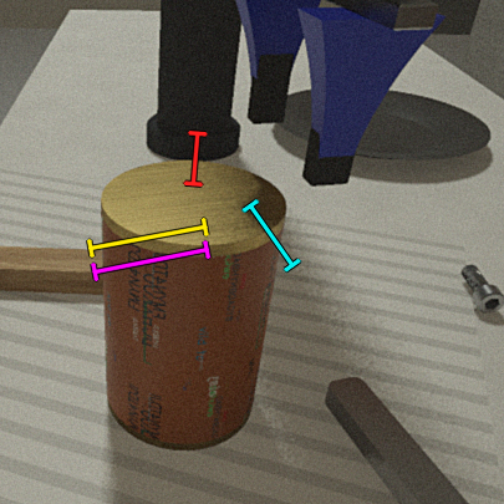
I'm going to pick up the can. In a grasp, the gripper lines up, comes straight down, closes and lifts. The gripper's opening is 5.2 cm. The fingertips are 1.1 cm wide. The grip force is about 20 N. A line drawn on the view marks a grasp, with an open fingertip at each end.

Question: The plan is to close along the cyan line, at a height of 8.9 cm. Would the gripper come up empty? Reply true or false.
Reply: true
